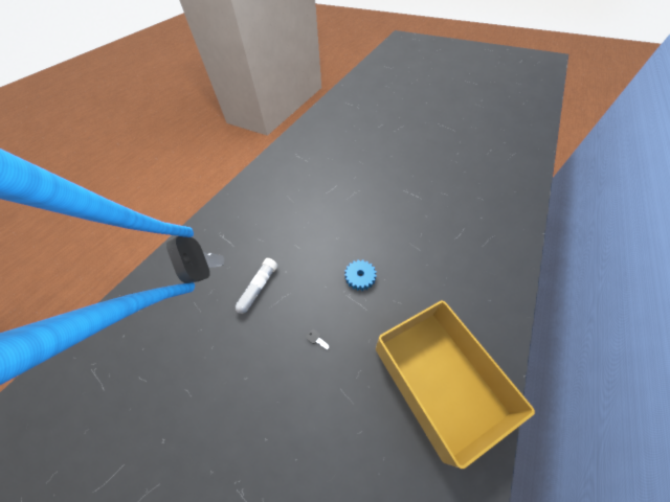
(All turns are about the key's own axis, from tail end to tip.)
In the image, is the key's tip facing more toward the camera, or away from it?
Away

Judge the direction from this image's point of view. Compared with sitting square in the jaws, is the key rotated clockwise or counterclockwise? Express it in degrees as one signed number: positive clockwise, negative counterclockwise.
-19.4
